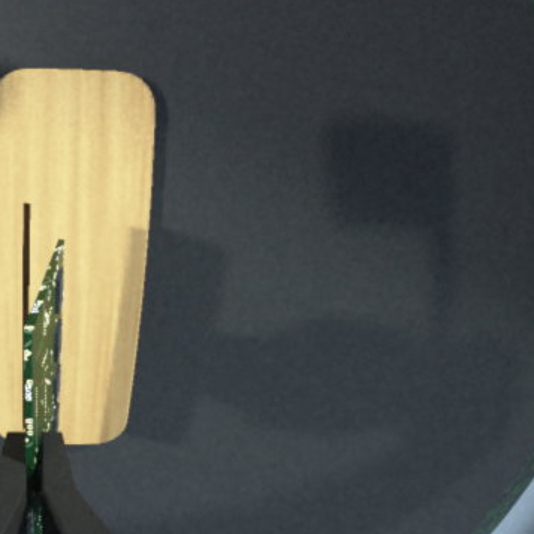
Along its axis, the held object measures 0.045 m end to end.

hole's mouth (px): [25, 331]
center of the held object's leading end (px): [58, 378]
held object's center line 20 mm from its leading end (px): [47, 423]
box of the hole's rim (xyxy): [22, 207, 30, 427]
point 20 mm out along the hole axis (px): [24, 361]
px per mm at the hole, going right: 2.9
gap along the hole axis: 25.4 mm
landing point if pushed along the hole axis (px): [54, 338]

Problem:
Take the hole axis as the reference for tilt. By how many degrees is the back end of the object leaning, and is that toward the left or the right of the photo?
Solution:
10°, toward the left.

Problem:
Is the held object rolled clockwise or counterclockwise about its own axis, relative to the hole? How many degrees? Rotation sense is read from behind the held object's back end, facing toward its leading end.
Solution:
0 degrees

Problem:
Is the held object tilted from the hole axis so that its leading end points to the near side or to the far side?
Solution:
near side

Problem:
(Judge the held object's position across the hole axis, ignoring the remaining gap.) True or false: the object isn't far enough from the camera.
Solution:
False

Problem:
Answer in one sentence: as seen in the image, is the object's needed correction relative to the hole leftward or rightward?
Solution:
Its needed correction is leftward.

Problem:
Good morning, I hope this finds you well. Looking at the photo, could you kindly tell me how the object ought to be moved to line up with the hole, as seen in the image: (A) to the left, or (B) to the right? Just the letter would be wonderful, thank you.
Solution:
A
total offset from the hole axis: 10.5 mm
